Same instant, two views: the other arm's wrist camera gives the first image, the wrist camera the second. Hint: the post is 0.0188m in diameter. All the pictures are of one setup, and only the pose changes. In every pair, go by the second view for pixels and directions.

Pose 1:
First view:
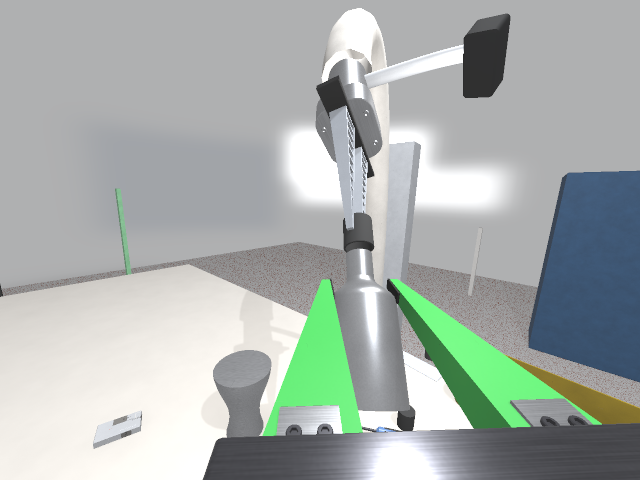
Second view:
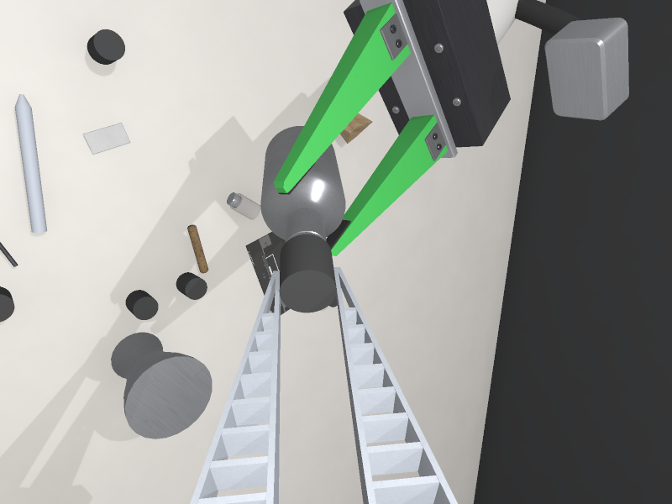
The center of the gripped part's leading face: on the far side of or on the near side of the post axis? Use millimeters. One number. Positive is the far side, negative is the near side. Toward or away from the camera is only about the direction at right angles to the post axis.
-0.2
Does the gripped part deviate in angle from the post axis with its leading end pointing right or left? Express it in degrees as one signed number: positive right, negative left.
0
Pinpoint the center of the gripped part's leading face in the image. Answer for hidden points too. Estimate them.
[306, 255]

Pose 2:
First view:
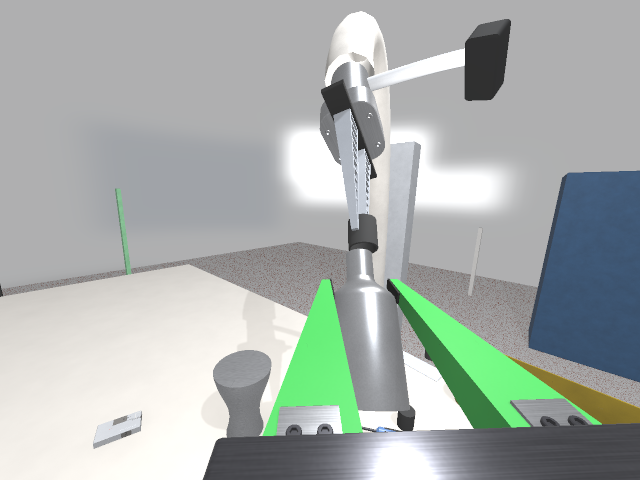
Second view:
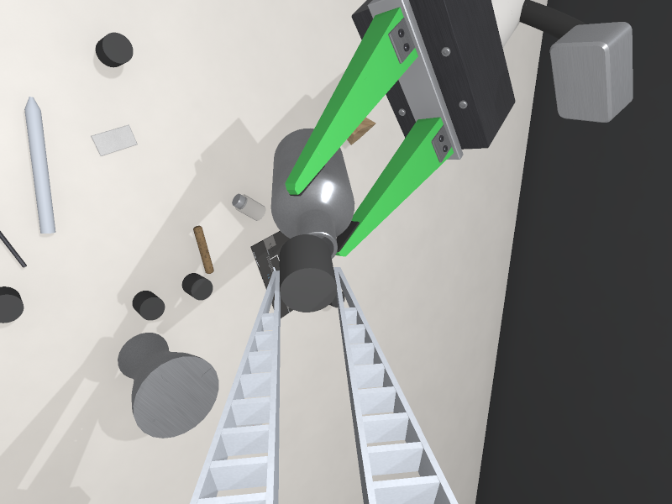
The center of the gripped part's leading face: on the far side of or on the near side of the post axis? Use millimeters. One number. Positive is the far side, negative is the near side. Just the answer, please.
-2.1
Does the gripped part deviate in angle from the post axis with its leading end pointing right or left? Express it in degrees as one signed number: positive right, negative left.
-2
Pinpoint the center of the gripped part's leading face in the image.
[305, 255]
